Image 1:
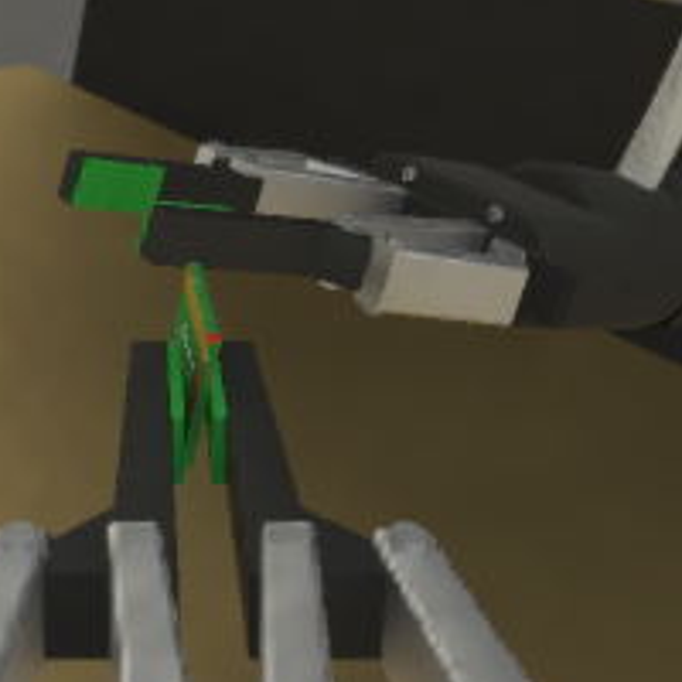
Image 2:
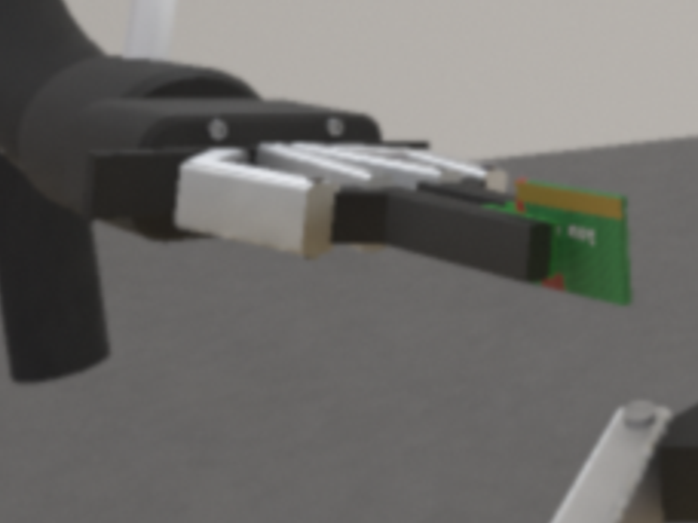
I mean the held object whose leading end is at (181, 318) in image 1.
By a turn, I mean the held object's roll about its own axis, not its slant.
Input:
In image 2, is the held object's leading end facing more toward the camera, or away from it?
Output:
Toward

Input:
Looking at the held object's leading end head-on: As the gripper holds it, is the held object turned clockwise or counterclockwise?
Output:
Counterclockwise

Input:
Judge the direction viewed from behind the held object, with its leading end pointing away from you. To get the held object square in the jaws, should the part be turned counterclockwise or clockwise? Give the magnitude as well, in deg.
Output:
Counterclockwise, 10.7 degrees

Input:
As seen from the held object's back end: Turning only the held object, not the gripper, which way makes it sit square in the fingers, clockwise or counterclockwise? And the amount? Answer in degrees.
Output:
Counterclockwise, 10.7 degrees

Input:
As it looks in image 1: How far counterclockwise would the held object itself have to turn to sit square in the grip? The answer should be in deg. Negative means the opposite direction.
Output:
10.7
